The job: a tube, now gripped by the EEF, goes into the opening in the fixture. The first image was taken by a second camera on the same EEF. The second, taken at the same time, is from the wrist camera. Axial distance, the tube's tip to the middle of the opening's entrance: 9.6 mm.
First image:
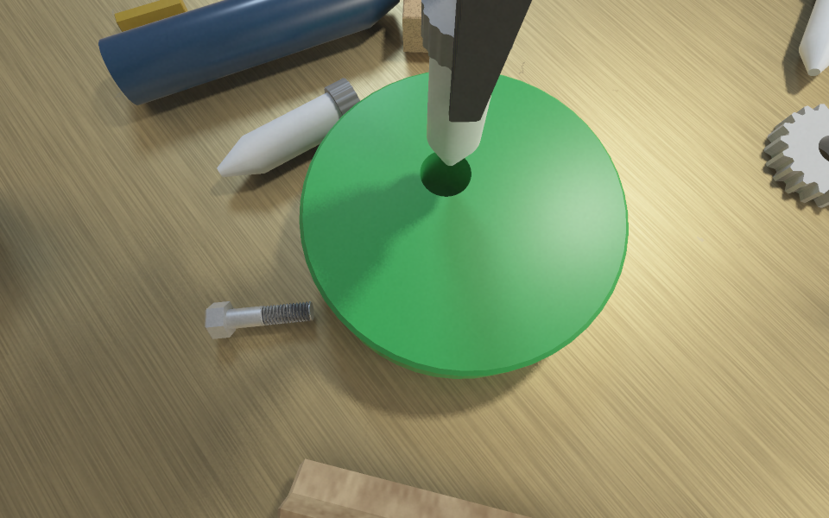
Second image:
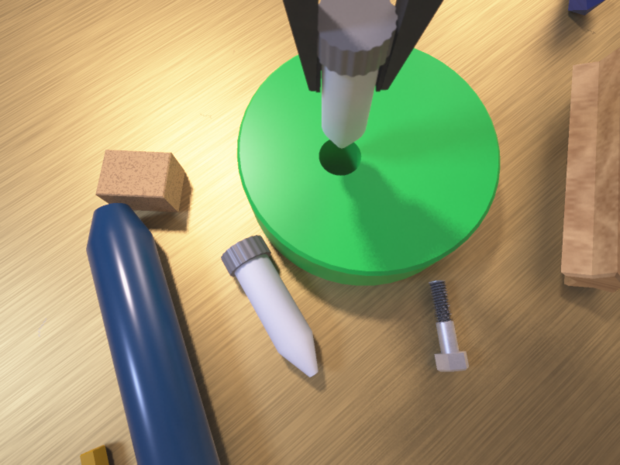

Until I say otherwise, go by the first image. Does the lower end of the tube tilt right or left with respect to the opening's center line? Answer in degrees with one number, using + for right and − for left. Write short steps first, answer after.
Lower end at [450, 160]
20 mm back along its center line: [454, 126]
If it were straight, that would be at [454, 128]
The difference has a component of 0.4 px left
At about 3.23 px/mm, that's 0.4 / 3.23 = 0.1 mm
Its top leans asin(0.1 / 20) = 0° that way
Final answer: 0

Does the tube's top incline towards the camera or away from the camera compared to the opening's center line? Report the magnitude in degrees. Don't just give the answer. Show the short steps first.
If it were straight, the tube would be seen about 29° from end-on
It's seen about 31° from end-on
Its top leans 31 - 29 = 2° away from the camera, so its lower end points towards the camera
Final answer: Away, 2 degrees

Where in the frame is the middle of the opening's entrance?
[445, 173]

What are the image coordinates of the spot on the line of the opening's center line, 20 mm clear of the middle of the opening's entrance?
[449, 144]

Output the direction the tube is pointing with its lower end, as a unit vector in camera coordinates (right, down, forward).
[0.00, 0.31, 0.95]

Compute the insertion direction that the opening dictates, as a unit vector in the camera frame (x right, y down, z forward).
[0.00, 0.28, 0.96]

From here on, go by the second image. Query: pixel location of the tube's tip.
[341, 143]

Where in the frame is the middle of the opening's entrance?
[340, 156]

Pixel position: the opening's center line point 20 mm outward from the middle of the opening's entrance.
[344, 132]

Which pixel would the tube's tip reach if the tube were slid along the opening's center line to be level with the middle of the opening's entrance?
[340, 154]

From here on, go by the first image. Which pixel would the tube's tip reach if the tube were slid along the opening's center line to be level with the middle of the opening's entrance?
[448, 173]
